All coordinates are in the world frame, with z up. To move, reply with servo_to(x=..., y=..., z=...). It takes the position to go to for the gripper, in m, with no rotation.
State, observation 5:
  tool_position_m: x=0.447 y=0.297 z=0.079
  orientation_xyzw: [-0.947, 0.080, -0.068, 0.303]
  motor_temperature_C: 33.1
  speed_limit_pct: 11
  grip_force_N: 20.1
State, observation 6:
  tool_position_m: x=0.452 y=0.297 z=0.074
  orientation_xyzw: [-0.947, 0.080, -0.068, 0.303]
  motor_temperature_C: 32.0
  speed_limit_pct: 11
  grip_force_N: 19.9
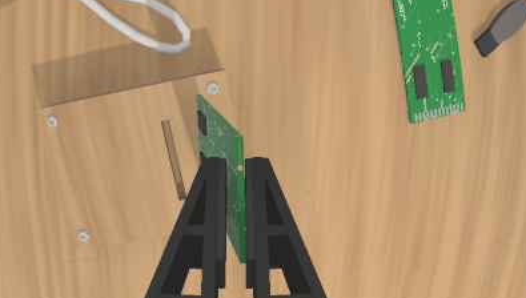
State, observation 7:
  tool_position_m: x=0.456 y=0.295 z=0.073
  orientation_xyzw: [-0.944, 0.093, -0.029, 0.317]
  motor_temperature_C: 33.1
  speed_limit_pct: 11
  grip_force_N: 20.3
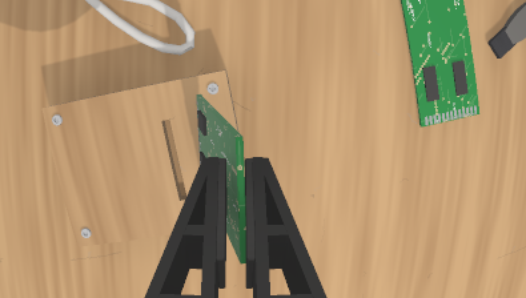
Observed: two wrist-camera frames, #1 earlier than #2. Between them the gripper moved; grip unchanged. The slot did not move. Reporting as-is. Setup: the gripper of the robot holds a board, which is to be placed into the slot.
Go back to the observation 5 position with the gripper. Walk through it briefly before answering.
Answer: Now at x=0.456 y=0.295 z=0.073
Move by x=-0.009 y=0.002 z=0.006
x: 0.456 - 0.009 = 0.447
y: 0.295 + 0.002 = 0.297
z: 0.073 + 0.006 = 0.079
So: servo_to(x=0.447, y=0.297, z=0.079)
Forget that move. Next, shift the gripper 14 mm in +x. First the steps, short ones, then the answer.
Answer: Now at x=0.456 y=0.295 z=0.073
Move by x=0.014 y=0.000 z=0.000
x: 0.456 + 0.014 = 0.470
y: 0.295 + 0.000 = 0.295
z: 0.073 + 0.000 = 0.073
So: servo_to(x=0.470, y=0.295, z=0.073)
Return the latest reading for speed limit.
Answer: 11%
